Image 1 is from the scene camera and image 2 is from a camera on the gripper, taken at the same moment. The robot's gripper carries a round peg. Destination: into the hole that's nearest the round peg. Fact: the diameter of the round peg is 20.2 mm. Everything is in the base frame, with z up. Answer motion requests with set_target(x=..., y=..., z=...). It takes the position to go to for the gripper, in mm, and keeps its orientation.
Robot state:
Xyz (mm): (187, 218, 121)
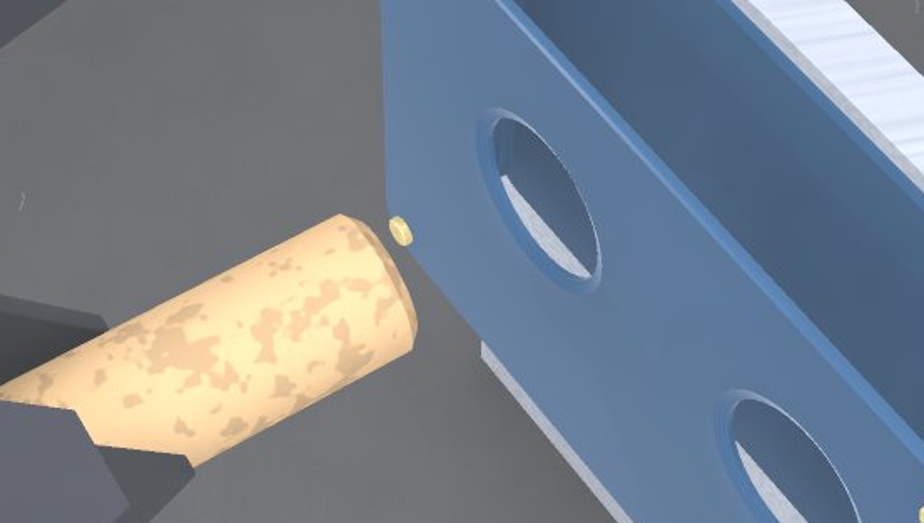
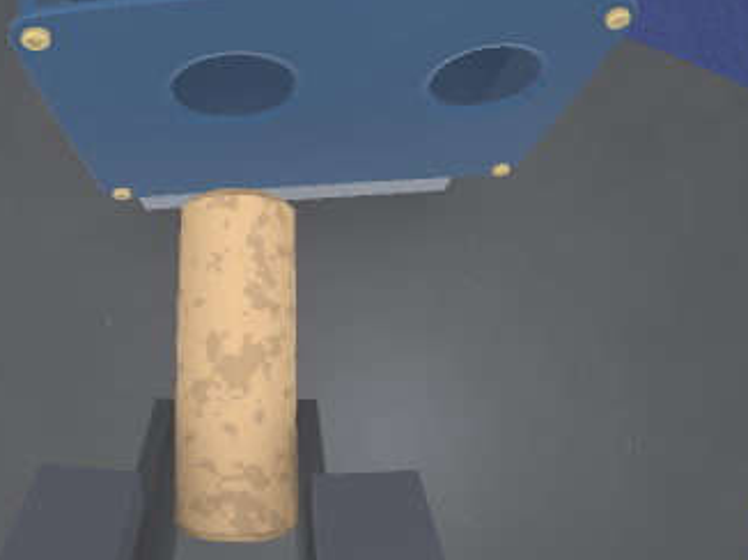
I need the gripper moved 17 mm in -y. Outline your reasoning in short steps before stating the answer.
Now at (187, 218, 121)
Move by (0, -17, 0)
x: 187 + 0 = 187
y: 218 - 17 = 201
z: 121 + 0 = 121
Final answer: set_target(x=187, y=201, z=121)
